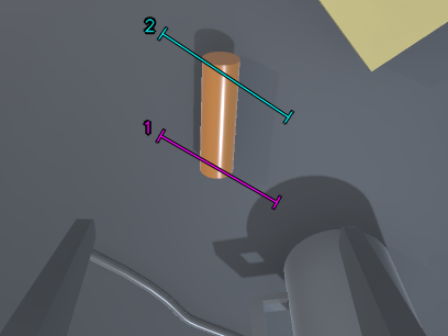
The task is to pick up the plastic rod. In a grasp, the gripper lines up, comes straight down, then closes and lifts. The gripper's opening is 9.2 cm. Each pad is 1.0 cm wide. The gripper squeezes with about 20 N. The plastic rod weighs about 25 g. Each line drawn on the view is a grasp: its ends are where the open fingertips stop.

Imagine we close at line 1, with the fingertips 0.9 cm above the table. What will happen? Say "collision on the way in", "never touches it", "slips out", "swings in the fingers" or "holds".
slips out
